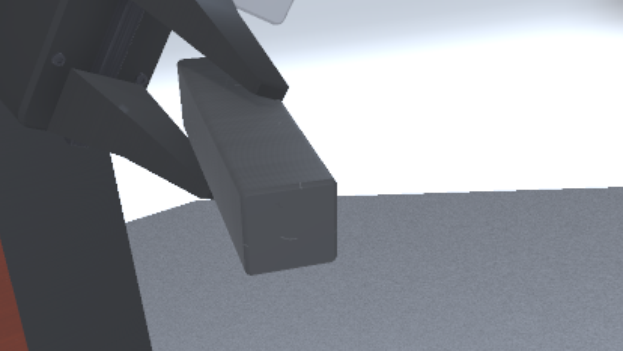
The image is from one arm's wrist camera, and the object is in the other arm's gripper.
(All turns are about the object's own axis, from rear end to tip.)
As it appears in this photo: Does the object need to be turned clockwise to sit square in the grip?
Yes

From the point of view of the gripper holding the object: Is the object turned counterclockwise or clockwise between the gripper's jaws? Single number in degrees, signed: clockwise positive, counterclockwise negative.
+29

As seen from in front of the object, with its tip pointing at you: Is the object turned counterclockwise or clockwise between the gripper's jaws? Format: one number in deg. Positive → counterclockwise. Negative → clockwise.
+29
